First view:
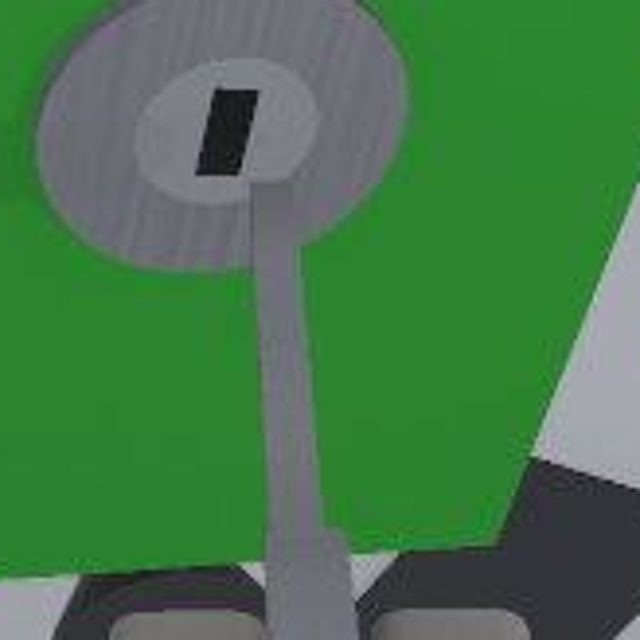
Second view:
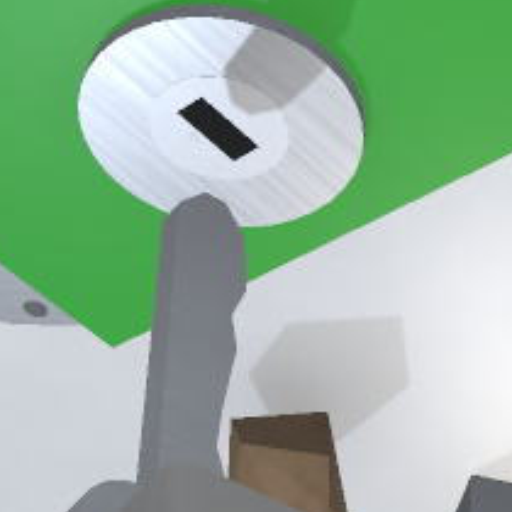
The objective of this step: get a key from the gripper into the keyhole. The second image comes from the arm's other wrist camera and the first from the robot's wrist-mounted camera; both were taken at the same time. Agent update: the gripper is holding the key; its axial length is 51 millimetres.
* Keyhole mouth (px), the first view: (227, 132)
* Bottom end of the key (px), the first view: (269, 193)
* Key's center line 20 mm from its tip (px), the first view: (288, 426)
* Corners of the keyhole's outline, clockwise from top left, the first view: (214, 88), (260, 89), (239, 174), (194, 174)
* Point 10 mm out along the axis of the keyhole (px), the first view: (257, 229)
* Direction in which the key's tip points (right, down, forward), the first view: [-0.08, -0.52, 0.85]
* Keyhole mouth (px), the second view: (218, 129)
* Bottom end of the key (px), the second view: (207, 207)
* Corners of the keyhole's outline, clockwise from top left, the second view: (176, 111), (201, 96), (259, 146), (233, 161)
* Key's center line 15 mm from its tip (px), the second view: (200, 334)
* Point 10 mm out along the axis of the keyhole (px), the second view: (200, 209)
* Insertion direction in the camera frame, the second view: [0.18, -0.61, 0.77]
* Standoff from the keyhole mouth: 8.1 mm
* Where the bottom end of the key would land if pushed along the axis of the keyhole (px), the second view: (221, 142)
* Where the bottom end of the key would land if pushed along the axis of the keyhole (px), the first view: (244, 116)
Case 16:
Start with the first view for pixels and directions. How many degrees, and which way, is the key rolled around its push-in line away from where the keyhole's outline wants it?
12.5° counterclockwise.
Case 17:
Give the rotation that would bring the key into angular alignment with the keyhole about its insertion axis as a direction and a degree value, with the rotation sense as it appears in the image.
clockwise 12.5 deg
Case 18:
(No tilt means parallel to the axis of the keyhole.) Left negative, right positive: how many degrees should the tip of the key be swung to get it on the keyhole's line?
-9.0°
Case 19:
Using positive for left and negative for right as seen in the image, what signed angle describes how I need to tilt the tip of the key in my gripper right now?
9.0°
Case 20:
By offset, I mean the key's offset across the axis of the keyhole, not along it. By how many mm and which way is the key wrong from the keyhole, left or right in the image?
1.5 mm right
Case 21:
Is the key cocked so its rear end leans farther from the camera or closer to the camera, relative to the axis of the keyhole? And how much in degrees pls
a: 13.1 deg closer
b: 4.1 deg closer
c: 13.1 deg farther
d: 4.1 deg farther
b
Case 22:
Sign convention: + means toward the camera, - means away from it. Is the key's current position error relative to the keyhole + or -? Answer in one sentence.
The error is +.
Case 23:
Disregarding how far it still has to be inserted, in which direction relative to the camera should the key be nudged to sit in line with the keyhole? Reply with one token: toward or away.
away
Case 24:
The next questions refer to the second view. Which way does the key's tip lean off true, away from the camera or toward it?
Away
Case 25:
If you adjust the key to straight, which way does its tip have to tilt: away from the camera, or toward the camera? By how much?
Toward the camera, 7.9 degrees
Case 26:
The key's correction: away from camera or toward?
Toward the camera.
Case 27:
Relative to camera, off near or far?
Far
